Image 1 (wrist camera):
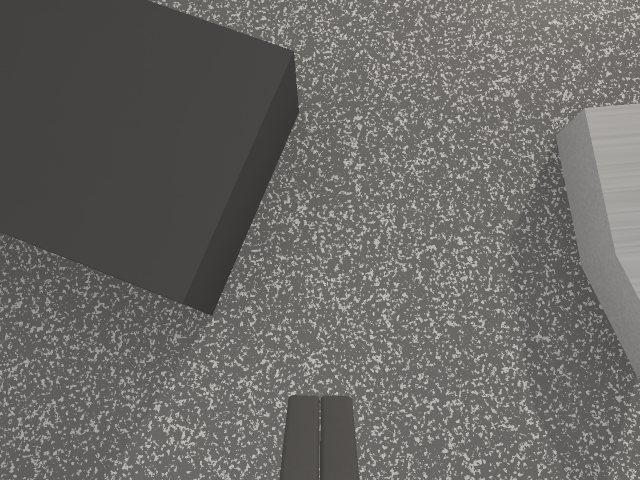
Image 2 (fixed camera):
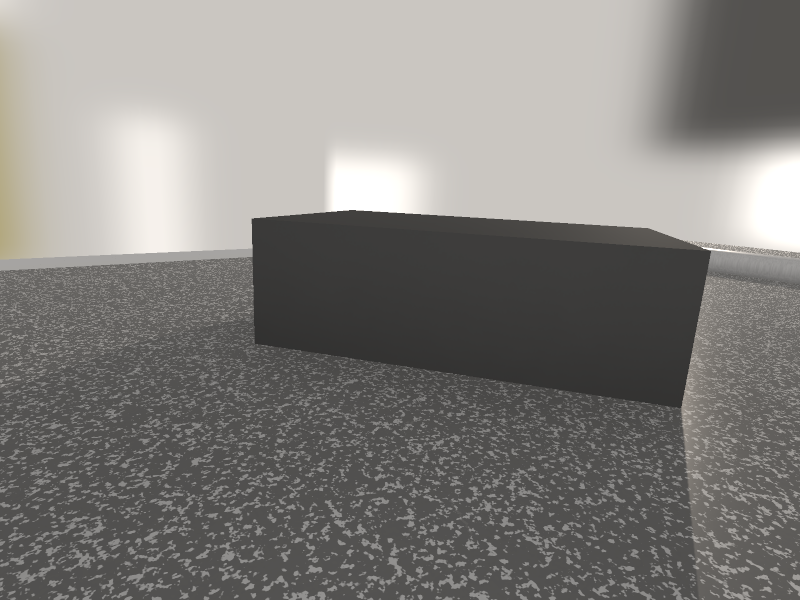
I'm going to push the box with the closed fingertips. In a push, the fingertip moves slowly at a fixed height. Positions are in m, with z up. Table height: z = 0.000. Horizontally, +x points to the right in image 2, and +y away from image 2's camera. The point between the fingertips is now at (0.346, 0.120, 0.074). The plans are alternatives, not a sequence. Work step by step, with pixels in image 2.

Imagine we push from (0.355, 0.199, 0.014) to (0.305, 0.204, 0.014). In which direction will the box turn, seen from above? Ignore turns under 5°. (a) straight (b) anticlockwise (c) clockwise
Center of mass: (469, 280)
Path: (745, 317) to (605, 308)
Looking along the push, its line passes 0.001 m left of the center of mass.
That leaves almost no lever to turn it.
Answer: a

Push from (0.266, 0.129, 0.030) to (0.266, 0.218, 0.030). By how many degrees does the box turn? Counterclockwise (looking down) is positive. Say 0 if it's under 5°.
Center of mass: (469, 280)
Path: (576, 312) to (496, 255)
Looking along the push, its line passes 0.011 m right of the center of mass.
Pushing on the right turns it counterclockwise.
Answer: 26

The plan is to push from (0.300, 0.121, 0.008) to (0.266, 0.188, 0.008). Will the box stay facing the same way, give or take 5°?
Center of mass: (469, 280)
Path: (739, 432) to (506, 331)
The line of the push goes through the center of mass.
The fingertip meets that side 44° from head-on, so it slides along it, and the force ends up right of the center of mass.
That turns it counterclockwise.
Answer: No.

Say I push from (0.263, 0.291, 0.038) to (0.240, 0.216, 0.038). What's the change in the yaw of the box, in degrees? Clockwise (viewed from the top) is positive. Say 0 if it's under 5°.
Center of mass: (469, 280)
Path: (465, 221) to (430, 232)
Looking along the push, its line passes 0.016 m right of the center of mass.
Pushing on the right turns it counterclockwise.
Answer: -25
